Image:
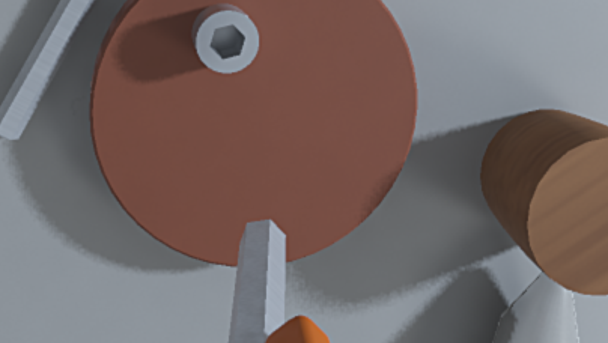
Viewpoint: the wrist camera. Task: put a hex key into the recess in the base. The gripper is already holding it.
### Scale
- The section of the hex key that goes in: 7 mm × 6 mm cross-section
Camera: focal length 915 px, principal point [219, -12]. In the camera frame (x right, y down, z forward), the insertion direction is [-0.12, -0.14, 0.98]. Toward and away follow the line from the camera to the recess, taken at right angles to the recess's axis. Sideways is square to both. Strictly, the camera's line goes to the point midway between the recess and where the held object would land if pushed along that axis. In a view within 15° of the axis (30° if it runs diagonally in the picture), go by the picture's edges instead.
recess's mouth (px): [227, 42]

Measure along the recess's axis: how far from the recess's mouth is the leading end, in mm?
Unclear when looking along the axis: probably 49 to 68 mm. A side view would settle it.

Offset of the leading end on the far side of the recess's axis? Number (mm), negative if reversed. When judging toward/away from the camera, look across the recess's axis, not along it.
16.4

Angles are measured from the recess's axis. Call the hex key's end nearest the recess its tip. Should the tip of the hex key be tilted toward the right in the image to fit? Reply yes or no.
no

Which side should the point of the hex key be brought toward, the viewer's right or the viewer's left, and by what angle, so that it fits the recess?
The viewer's left, 12°
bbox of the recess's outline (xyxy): [210, 24, 245, 59]
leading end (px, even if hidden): [262, 238]
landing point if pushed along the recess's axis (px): [219, 132]
